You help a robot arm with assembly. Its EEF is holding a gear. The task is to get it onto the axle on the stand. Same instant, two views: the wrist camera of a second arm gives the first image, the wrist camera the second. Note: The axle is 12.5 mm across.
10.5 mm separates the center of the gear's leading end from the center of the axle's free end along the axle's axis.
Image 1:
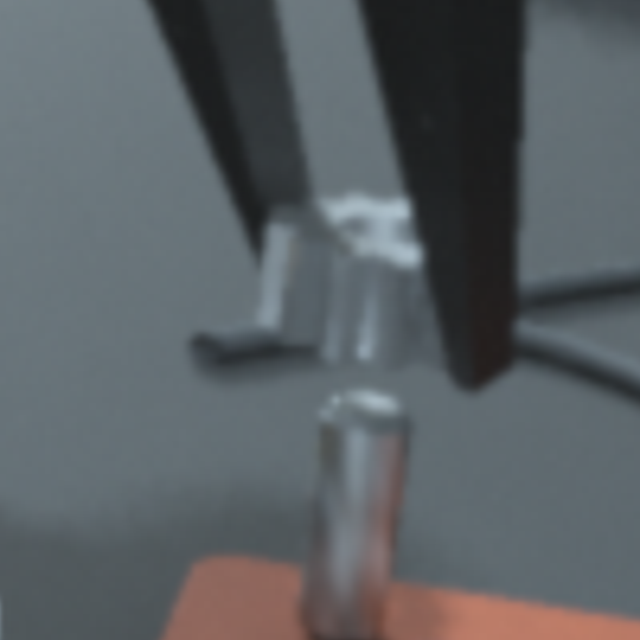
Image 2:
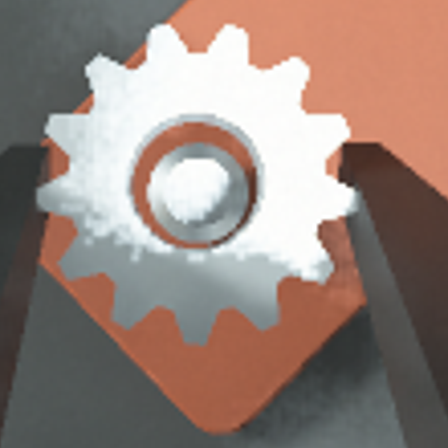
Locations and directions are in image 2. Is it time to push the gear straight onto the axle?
Yes. It's lined up and straight, so push it straight on.
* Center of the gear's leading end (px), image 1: (379, 330)
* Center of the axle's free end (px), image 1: (369, 404)
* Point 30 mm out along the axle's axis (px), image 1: (397, 193)
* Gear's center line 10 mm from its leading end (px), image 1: (389, 260)
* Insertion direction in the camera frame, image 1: [-0.10, 0.95, 0.28]
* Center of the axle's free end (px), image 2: (198, 192)
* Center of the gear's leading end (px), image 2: (195, 184)
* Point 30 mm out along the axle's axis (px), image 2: (202, 186)
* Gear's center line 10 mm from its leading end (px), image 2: (196, 182)
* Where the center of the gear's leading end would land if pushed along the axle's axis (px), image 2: (194, 187)
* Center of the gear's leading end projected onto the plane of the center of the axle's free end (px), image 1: (370, 402)
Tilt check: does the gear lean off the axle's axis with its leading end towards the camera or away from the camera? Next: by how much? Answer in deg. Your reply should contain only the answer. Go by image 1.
0°
